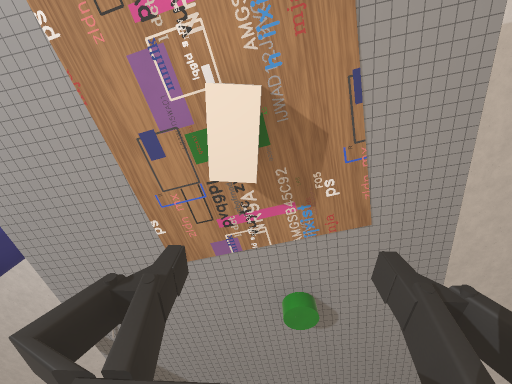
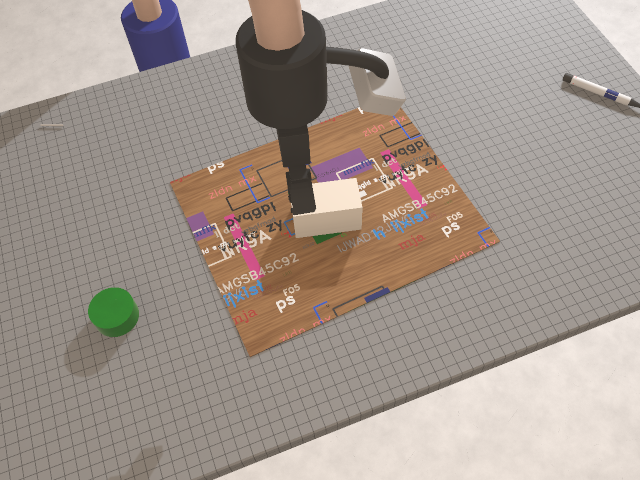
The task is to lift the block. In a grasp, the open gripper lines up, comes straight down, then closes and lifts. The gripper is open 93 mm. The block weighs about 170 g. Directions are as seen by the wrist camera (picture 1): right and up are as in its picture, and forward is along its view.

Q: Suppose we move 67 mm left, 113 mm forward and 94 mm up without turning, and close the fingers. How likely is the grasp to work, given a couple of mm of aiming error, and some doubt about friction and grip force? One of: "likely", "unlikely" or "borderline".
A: unlikely

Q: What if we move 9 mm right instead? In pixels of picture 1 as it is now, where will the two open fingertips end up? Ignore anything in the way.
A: [204, 259] and [392, 265]

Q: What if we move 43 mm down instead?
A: [186, 344] and [374, 352]
